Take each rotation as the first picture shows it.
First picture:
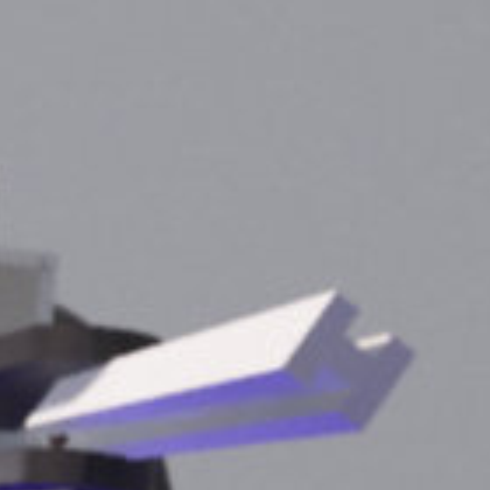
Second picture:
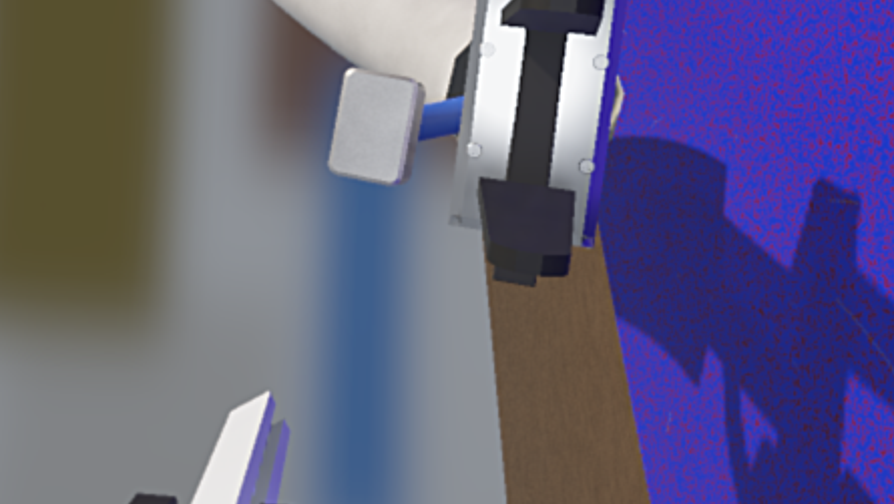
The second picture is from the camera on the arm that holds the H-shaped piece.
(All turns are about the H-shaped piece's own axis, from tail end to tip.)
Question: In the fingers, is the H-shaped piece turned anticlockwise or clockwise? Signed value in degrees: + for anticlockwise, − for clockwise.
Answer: -31
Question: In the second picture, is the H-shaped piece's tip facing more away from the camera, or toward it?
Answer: Away
